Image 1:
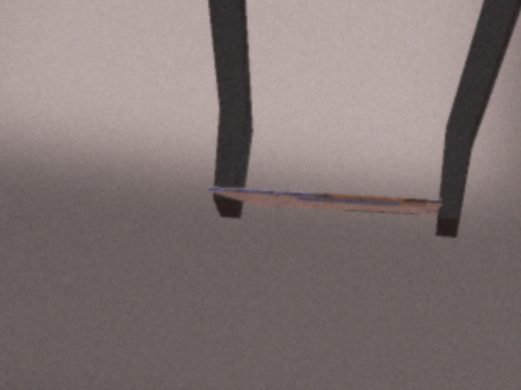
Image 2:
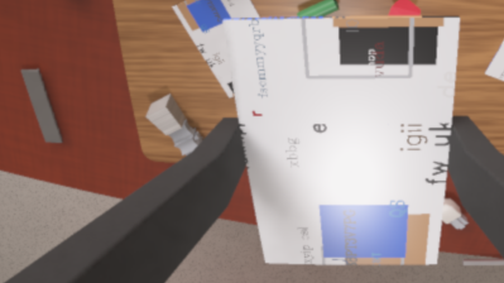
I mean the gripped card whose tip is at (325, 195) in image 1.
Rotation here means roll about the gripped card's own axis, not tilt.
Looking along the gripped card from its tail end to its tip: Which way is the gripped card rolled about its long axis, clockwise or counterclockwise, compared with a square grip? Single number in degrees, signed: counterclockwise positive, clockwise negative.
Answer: -2
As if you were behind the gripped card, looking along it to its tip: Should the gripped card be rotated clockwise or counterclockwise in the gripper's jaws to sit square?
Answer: Counterclockwise
